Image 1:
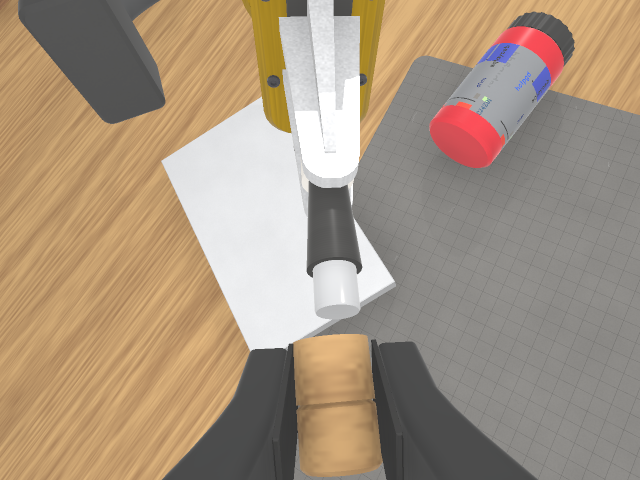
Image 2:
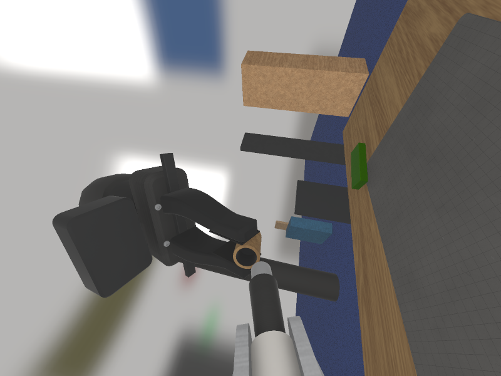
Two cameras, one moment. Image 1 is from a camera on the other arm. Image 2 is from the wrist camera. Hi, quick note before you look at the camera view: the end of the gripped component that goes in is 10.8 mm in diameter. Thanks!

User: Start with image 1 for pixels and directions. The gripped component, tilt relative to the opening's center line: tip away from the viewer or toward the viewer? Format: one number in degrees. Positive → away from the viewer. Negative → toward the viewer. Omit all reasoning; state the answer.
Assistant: -8
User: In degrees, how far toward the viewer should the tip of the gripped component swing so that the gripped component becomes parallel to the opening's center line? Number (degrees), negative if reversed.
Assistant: -8
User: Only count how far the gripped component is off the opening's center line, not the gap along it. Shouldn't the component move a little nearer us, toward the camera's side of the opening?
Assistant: Yes
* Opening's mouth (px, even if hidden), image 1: (330, 340)
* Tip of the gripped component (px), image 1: (337, 312)
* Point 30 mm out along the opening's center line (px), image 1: (318, 210)
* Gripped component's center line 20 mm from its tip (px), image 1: (332, 238)
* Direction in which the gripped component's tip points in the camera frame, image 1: [0.05, 0.87, -0.49]
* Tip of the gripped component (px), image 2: (260, 269)
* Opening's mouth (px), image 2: (246, 257)
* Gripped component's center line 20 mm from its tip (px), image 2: (265, 301)
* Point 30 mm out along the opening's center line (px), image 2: (237, 300)
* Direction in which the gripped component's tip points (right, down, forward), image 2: [-0.05, -0.27, 0.96]
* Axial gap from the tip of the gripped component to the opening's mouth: 7 mm
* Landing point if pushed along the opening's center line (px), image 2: (261, 260)
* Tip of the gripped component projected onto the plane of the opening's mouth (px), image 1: (340, 344)
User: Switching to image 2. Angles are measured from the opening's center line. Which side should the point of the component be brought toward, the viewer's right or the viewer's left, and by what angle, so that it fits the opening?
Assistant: The viewer's right, 8°
